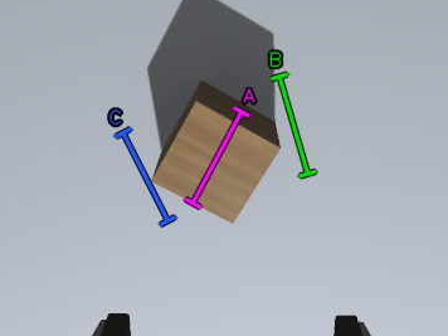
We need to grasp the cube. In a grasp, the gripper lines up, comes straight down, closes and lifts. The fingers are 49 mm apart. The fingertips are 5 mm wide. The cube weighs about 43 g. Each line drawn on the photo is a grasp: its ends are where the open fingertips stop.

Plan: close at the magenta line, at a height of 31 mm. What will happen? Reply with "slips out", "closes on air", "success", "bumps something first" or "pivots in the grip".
success
